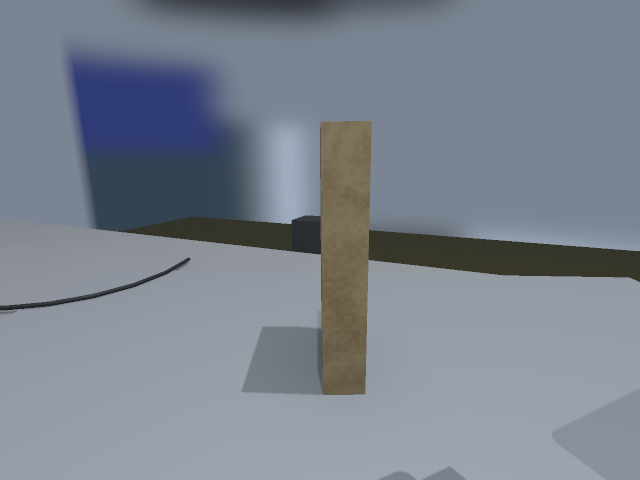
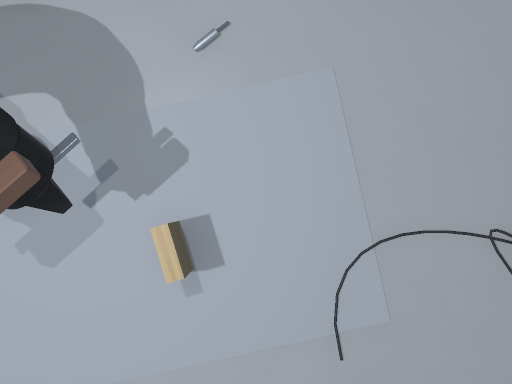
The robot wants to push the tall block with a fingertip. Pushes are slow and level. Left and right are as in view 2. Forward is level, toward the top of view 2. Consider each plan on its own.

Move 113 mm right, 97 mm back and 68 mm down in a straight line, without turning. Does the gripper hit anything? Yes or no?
Yes

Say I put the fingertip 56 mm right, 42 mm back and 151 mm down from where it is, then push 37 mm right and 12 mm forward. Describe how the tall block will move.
It slides, and turns clockwise by about 40° (seen from above).

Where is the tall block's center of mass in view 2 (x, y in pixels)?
(173, 250)

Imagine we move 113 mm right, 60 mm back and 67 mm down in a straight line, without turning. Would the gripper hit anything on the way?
Yes.

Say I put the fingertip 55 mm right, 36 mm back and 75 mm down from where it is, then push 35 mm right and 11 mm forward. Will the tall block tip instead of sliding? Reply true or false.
true

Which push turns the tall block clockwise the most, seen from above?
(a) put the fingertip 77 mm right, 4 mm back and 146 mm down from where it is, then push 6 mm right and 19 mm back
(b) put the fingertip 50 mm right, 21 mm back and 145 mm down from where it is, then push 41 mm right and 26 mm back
(b)
